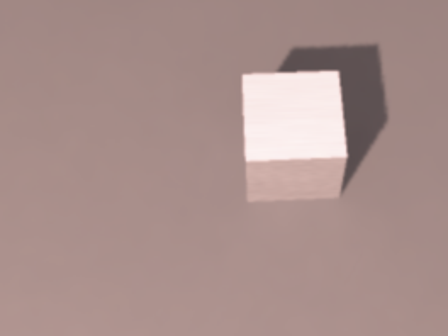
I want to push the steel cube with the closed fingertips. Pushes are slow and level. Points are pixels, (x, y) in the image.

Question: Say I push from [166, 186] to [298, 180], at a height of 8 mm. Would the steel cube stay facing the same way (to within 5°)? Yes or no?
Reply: No
